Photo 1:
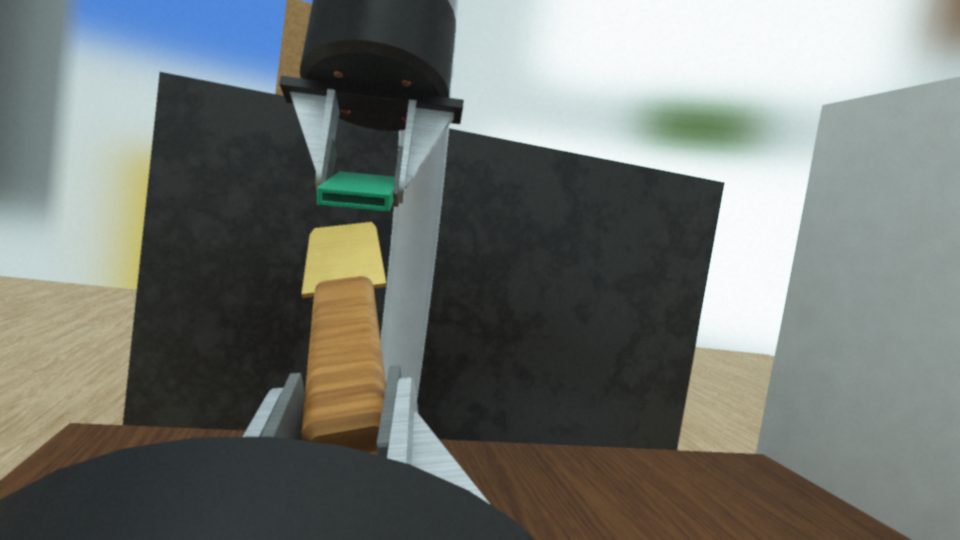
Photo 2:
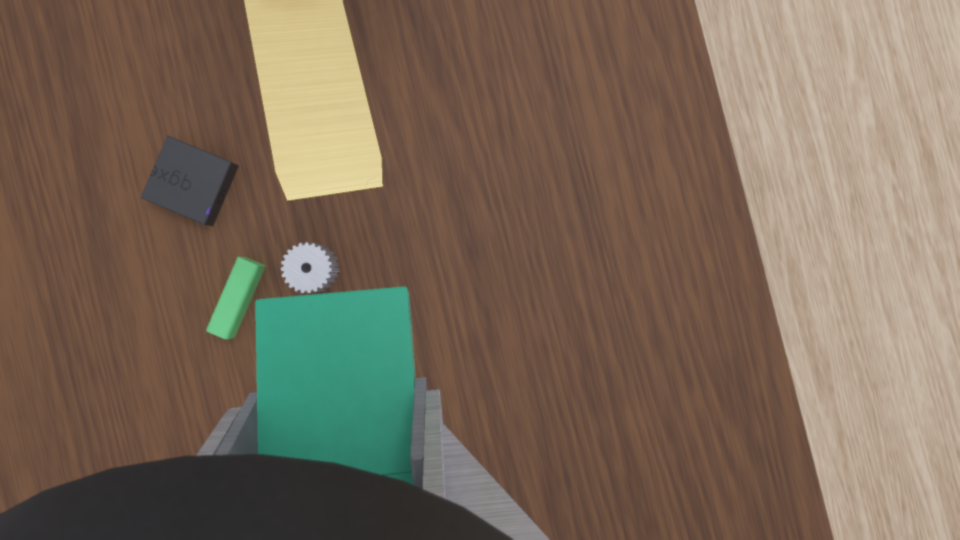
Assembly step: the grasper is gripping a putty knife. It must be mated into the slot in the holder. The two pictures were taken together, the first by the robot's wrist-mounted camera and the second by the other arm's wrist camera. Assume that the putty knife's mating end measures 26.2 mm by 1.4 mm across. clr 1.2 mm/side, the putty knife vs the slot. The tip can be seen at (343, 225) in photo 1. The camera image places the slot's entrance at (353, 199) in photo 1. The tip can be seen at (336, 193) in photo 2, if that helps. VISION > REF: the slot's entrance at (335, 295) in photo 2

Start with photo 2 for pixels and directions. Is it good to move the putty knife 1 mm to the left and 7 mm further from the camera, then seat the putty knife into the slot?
Not yet. That move goes the wrong way. Tilt the putty knife's tail end 8° to the right and 8° nearer to the camera, pivoting on its tip. Roll it 10° clockwise, as seen from its tail end. Move the putty knife 1 mm to the left and 7 mm nearer to the camera. Then push it straight in.

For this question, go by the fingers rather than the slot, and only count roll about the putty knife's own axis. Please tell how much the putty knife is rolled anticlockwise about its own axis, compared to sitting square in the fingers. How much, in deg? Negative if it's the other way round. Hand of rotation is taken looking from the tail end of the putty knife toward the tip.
-1
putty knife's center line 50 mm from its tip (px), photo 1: (344, 273)
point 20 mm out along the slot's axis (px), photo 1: (346, 207)
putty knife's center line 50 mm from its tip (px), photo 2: (301, 34)
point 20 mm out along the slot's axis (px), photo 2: (331, 212)
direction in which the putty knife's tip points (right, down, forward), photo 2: [0.27, 0.92, -0.29]
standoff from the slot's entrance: 27 mm
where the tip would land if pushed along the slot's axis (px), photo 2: (341, 300)
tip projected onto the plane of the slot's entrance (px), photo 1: (352, 213)
